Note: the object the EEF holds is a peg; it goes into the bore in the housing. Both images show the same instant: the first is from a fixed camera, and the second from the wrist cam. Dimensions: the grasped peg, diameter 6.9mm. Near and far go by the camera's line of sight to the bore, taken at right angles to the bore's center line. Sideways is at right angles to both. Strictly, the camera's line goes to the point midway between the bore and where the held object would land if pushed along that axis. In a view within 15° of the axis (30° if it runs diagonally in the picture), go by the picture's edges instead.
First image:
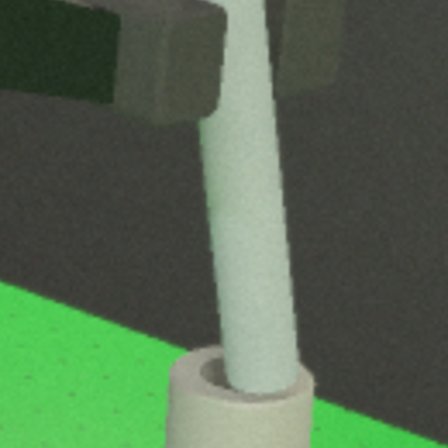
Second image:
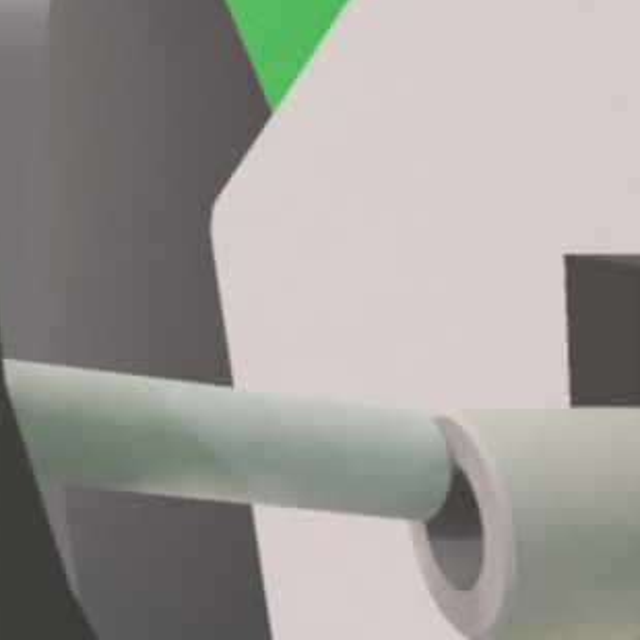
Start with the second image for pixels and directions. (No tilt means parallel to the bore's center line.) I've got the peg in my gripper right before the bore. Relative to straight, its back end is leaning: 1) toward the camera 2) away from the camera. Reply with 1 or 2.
1
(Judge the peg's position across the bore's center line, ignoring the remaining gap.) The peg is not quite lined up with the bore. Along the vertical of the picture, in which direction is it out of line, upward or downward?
Upward
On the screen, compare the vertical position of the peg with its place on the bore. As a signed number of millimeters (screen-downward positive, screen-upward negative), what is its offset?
-3 mm
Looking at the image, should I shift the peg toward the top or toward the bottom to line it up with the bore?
Shift it toward the bottom of the image.
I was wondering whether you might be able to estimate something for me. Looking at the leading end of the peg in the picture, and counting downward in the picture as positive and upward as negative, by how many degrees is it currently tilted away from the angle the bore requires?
+6°
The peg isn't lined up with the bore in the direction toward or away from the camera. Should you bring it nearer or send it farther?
Nearer
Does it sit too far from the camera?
Yes.
